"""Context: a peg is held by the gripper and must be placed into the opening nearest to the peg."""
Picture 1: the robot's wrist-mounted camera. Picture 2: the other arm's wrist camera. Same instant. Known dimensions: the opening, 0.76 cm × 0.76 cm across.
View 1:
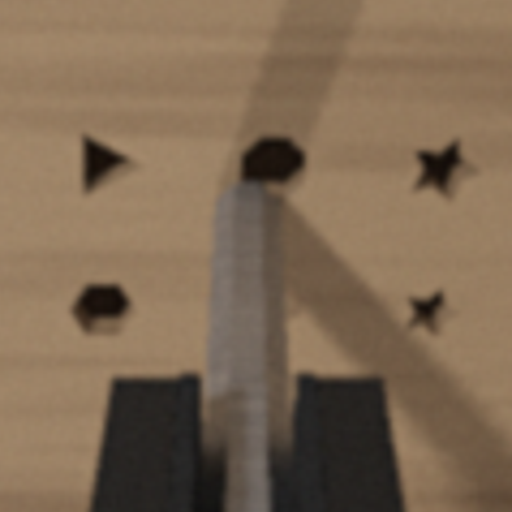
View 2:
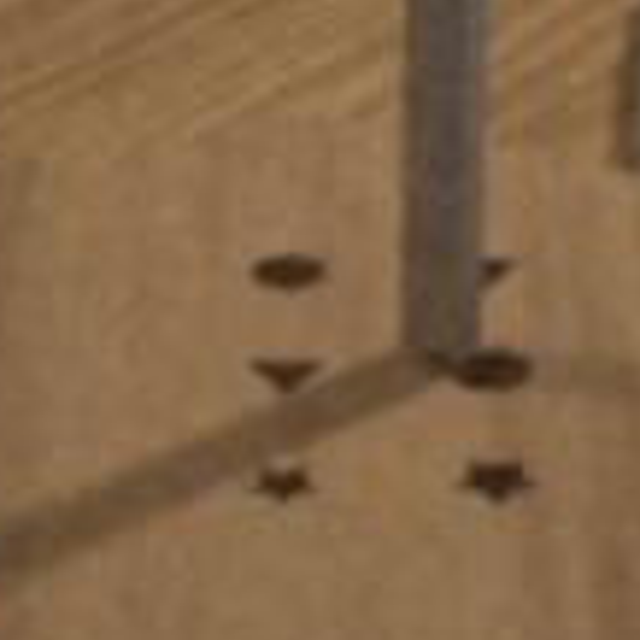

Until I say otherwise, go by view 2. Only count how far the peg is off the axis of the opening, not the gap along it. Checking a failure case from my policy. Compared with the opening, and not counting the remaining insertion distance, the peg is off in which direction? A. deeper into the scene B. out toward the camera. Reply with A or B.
A
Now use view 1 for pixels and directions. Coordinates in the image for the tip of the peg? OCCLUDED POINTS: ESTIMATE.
(247, 211)
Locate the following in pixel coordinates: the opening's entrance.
(274, 168)
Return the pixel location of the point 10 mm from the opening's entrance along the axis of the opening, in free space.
(280, 208)
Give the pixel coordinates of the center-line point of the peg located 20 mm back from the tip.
(247, 304)
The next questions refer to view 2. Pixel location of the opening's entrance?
(488, 369)
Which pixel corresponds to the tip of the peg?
(439, 338)
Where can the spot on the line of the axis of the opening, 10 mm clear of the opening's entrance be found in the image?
(491, 276)
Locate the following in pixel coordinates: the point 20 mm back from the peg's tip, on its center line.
(443, 145)
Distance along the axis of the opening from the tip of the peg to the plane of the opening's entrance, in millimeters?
1.8 mm
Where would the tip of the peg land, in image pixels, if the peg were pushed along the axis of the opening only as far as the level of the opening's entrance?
(439, 354)
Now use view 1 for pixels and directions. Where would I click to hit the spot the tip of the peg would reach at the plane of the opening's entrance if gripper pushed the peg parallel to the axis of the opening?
(246, 204)
